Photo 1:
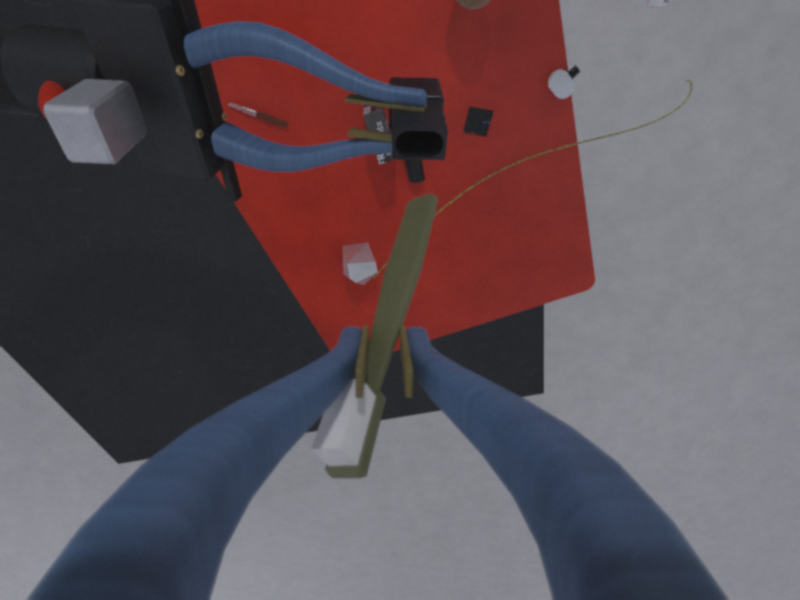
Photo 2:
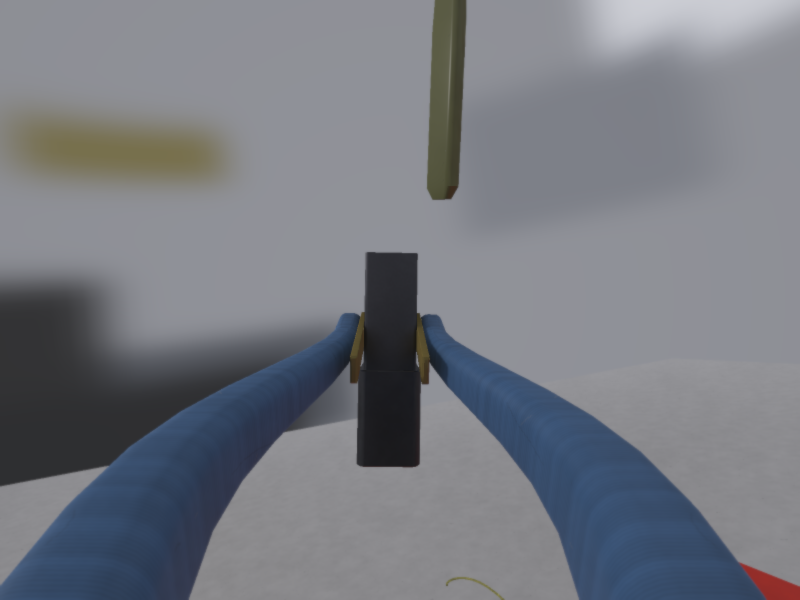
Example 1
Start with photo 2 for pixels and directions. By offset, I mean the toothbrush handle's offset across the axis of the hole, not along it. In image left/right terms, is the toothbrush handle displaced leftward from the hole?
No

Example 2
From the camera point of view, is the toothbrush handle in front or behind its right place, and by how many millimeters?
Behind, 3 mm

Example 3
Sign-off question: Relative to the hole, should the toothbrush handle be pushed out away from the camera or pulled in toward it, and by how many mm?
In toward the camera, 3 mm

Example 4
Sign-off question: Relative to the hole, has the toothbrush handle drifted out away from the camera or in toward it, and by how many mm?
Out away from the camera, 3 mm

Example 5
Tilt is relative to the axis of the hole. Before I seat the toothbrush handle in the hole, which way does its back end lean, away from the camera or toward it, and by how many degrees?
Toward the camera, by 12 degrees.
